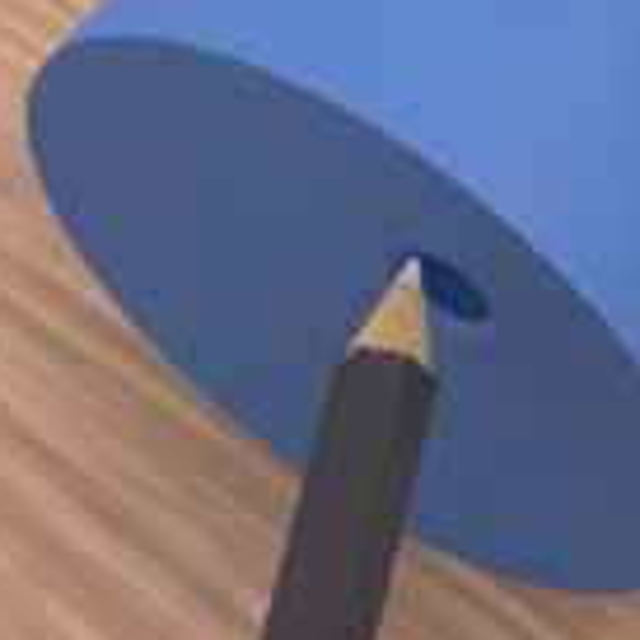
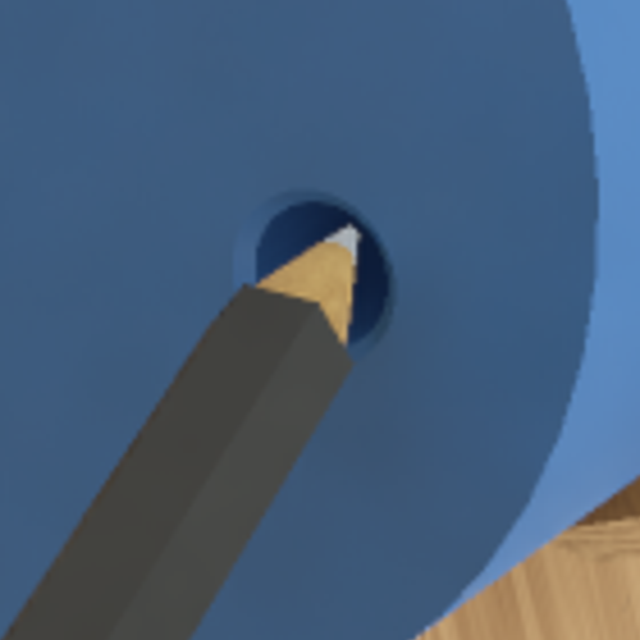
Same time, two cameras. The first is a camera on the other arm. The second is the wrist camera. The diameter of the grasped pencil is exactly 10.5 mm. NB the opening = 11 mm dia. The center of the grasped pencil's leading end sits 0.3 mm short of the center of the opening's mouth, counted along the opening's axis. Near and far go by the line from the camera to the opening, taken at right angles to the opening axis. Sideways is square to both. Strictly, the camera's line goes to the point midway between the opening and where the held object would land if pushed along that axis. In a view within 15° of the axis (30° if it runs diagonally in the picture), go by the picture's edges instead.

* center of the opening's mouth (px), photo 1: (441, 294)
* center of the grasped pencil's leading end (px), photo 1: (415, 261)
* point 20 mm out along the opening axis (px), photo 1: (332, 438)
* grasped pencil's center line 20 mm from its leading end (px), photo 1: (372, 430)
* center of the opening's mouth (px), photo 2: (312, 279)
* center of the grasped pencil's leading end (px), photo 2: (351, 232)
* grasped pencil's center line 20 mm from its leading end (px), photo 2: (243, 404)
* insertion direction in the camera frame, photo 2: [0.62, -0.31, 0.72]
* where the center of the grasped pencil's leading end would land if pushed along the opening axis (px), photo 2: (353, 231)
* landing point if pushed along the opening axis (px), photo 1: (417, 259)

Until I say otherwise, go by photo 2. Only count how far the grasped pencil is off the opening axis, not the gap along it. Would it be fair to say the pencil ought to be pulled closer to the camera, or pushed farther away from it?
pushed

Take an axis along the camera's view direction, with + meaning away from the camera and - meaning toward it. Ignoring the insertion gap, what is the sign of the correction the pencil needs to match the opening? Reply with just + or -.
+

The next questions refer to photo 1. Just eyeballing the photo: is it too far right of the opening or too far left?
It's too far left.

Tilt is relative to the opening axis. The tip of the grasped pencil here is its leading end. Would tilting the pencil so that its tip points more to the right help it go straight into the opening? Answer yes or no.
yes

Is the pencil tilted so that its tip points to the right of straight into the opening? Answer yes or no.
no
